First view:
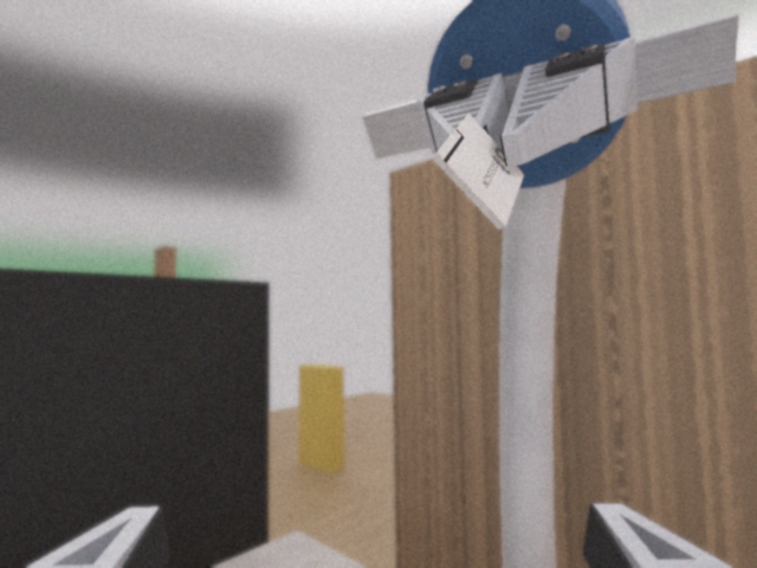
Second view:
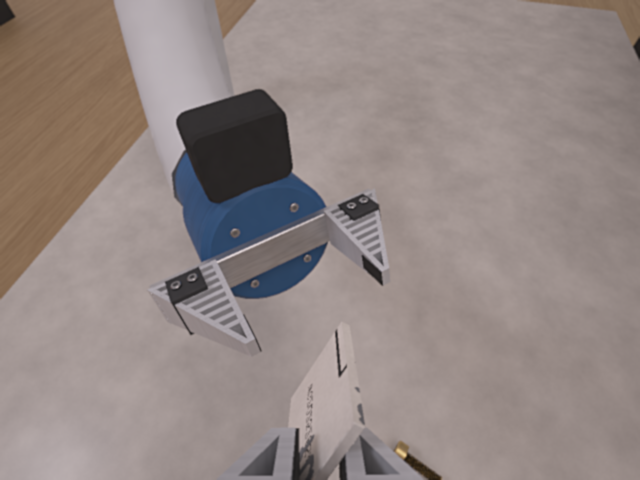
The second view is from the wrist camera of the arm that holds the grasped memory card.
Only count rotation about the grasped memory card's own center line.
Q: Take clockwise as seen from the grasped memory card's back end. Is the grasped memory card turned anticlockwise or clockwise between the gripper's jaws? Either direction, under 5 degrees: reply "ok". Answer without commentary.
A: clockwise
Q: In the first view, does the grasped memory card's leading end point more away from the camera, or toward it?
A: toward
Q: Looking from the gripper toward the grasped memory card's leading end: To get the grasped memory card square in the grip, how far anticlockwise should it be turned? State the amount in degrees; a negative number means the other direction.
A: +30
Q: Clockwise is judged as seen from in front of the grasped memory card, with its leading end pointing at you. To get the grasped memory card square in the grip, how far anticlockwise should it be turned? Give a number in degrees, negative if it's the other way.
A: -30
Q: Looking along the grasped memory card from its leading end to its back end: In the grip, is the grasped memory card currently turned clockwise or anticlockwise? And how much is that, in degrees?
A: anticlockwise, 30 degrees
